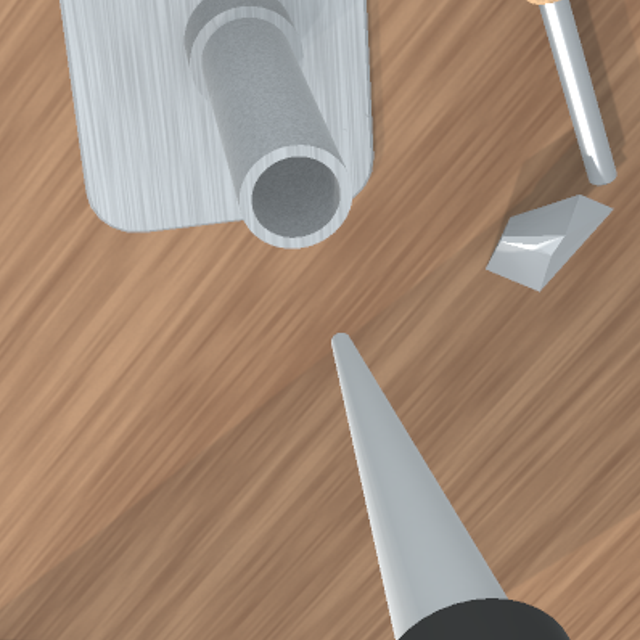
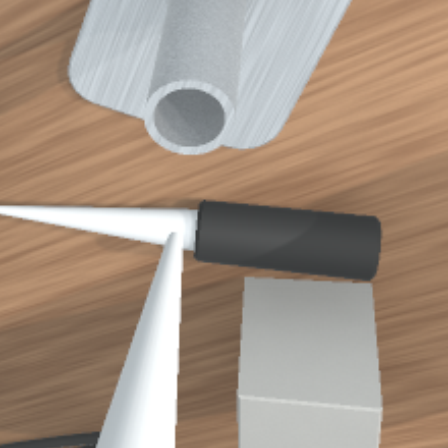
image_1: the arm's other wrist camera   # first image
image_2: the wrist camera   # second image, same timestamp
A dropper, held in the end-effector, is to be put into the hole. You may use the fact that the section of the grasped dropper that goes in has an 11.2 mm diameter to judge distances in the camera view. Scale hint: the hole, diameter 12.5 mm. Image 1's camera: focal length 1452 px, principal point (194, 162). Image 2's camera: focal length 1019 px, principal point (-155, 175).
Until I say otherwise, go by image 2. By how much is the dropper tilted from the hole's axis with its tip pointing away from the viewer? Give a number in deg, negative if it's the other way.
-1.2
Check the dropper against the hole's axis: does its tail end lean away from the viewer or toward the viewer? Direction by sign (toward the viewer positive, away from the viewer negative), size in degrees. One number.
-1.2
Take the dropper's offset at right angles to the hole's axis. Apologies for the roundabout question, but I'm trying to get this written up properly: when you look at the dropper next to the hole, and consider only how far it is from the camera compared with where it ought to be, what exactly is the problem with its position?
It's too close to the camera
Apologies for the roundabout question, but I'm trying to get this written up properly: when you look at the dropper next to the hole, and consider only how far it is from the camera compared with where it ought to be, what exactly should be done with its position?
Move it farther from the camera
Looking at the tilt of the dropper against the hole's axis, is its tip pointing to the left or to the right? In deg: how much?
Right, 1.2 degrees
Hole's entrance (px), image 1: (296, 197)
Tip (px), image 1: (340, 341)
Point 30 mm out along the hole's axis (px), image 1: (334, 303)
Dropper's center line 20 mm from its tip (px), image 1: (378, 436)
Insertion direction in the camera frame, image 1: [-0.09, -0.40, 0.91]
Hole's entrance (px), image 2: (188, 118)
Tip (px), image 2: (175, 237)
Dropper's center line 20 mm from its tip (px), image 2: (158, 326)
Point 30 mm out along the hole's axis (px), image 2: (173, 215)
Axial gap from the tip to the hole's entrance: 36.8 mm
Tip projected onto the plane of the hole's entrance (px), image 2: (193, 114)
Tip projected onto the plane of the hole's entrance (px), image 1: (292, 204)
